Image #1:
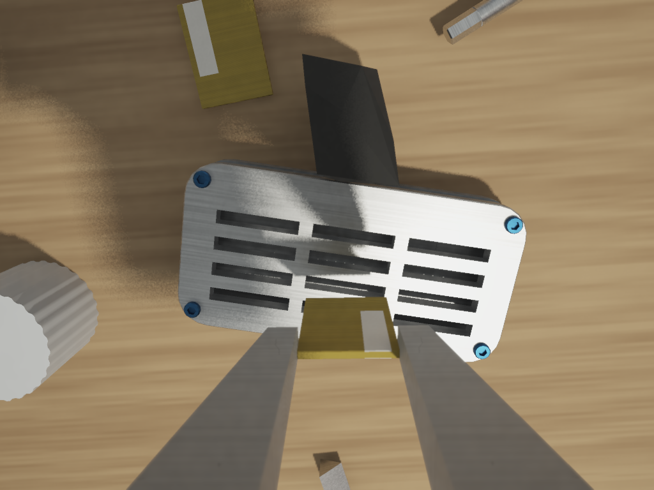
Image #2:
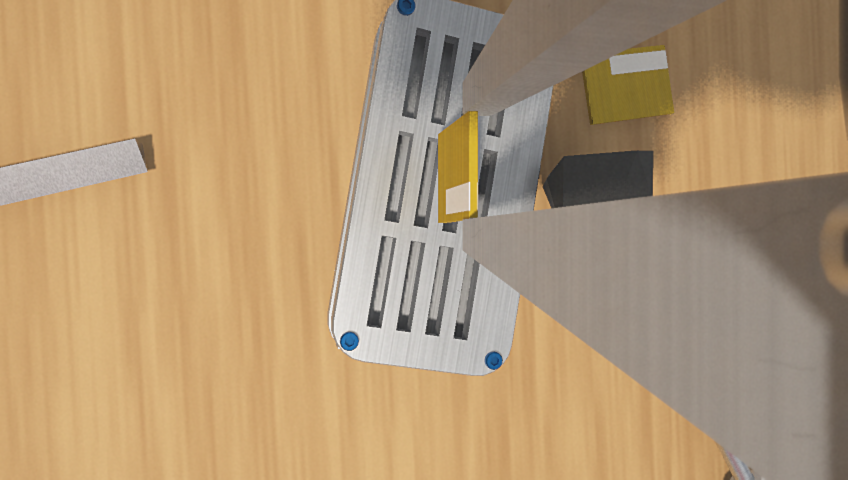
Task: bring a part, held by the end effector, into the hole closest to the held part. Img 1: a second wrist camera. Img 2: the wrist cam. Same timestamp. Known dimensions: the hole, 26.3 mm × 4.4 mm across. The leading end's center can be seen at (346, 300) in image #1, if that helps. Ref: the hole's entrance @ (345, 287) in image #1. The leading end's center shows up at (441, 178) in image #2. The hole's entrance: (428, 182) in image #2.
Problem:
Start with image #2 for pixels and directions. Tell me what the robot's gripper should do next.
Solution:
Twist the part 10° clockwise, as seen from its rear end. Then guide it straight in.
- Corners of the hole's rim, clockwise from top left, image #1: (306, 275), (386, 287), (383, 299), (304, 288)
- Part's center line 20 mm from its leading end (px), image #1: (347, 331)
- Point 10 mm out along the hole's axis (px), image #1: (345, 298)
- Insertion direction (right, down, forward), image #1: [0.02, -0.25, 0.97]
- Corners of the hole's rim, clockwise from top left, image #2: (428, 136), (442, 139), (427, 228), (413, 225)
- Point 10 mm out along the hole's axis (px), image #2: (436, 179)
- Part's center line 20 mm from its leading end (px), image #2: (460, 170)
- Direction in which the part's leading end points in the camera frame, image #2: [-0.20, 0.00, 0.98]
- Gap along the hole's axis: 12.9 mm
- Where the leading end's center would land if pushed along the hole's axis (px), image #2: (430, 182)
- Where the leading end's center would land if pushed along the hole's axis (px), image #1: (345, 285)
